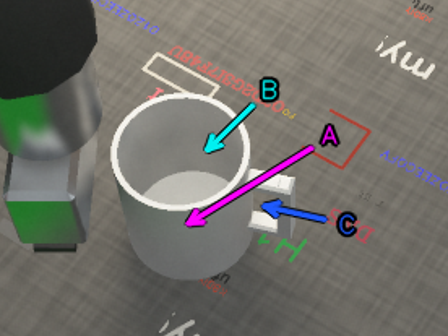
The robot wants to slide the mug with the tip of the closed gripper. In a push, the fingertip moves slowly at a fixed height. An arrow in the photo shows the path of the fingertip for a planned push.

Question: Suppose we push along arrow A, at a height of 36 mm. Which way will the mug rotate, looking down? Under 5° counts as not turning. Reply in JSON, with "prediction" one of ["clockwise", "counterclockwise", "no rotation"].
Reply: {"prediction": "clockwise"}
